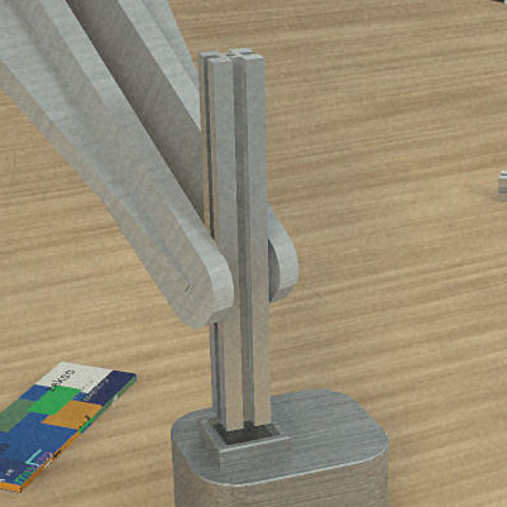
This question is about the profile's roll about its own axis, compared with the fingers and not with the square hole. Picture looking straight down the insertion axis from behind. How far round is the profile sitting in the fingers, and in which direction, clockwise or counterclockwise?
20° clockwise
